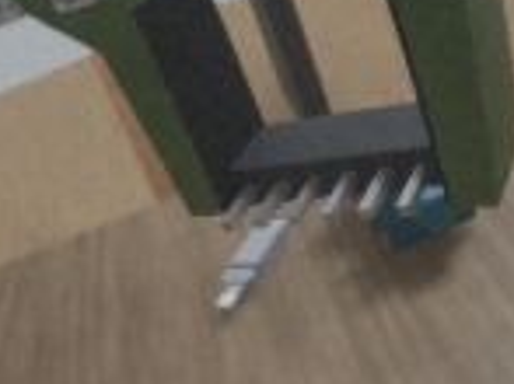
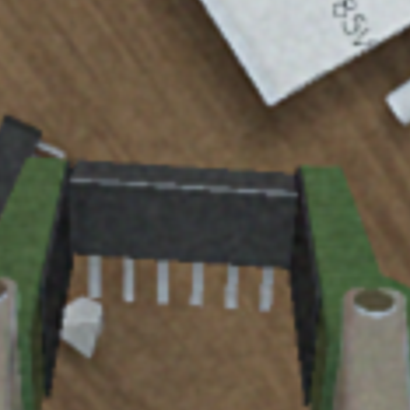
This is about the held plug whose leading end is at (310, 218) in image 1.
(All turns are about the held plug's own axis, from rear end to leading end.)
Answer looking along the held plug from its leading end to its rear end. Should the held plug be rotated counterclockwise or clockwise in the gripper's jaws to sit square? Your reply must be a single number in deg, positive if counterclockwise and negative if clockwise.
-4
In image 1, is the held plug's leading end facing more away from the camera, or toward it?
toward
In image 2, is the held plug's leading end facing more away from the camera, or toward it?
away
